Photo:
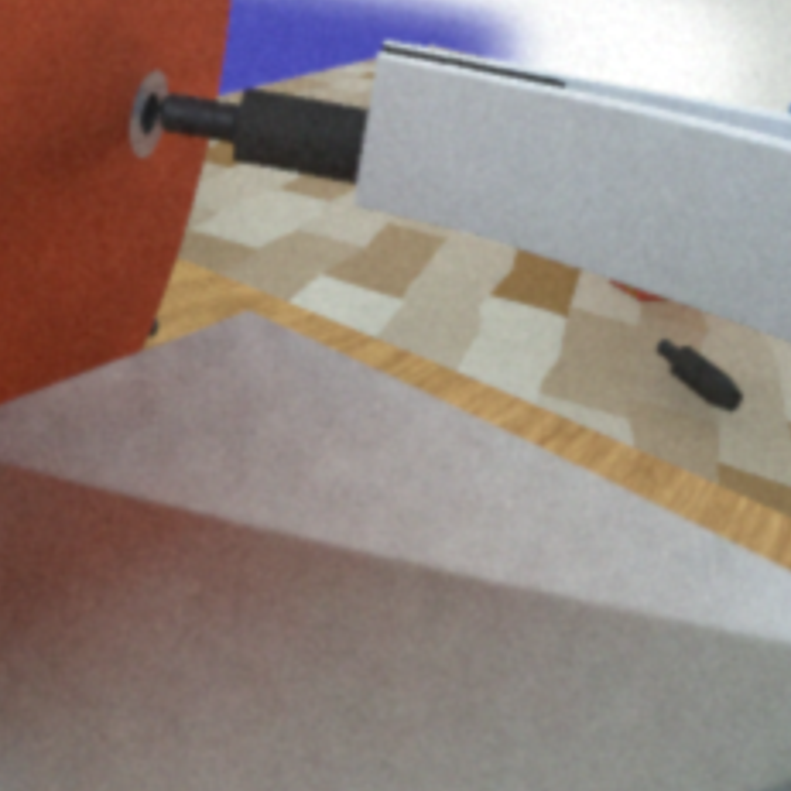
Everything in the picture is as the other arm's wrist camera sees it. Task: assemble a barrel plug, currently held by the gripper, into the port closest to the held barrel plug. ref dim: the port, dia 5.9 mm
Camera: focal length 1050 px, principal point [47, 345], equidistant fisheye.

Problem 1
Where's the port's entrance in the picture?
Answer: [149, 114]

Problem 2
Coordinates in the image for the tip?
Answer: [162, 111]

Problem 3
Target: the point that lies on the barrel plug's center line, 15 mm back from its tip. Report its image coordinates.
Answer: [270, 129]

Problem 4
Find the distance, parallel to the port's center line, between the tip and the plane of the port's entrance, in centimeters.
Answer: 0.05 cm

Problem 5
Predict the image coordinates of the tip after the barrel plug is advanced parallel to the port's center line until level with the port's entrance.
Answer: [159, 110]

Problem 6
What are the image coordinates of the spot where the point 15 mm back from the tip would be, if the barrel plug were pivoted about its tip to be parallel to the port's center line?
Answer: [266, 133]

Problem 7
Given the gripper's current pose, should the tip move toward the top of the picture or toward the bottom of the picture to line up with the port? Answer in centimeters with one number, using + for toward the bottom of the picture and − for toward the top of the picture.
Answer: 0.07

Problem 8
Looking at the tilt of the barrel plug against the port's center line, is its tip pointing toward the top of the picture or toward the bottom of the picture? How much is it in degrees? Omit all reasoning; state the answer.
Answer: 2 deg down

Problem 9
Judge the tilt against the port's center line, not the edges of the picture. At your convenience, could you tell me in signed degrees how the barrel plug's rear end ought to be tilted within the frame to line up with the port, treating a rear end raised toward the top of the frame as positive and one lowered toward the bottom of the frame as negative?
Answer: -2°

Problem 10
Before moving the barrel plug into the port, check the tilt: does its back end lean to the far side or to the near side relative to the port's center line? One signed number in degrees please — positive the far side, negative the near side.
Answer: 9

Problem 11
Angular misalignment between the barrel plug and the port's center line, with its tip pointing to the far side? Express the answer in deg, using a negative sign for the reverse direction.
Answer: -9

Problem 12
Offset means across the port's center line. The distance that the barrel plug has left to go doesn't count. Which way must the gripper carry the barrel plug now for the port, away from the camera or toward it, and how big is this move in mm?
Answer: Toward the camera, 3.0 mm.

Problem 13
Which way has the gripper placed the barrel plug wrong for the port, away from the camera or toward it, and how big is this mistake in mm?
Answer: Away from the camera, 3.0 mm.

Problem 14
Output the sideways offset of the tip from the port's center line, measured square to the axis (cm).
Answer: 0.31
